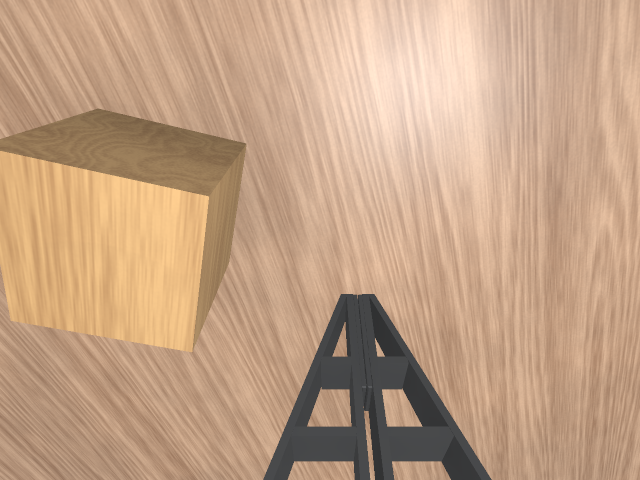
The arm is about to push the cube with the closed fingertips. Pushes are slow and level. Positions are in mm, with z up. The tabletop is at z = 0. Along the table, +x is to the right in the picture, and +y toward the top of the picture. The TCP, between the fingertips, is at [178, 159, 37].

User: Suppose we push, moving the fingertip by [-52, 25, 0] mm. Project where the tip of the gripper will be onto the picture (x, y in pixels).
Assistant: [159, 229]

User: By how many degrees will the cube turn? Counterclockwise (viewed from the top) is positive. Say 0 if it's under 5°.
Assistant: 11

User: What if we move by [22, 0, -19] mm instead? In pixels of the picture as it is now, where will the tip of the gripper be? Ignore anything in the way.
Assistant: [417, 271]
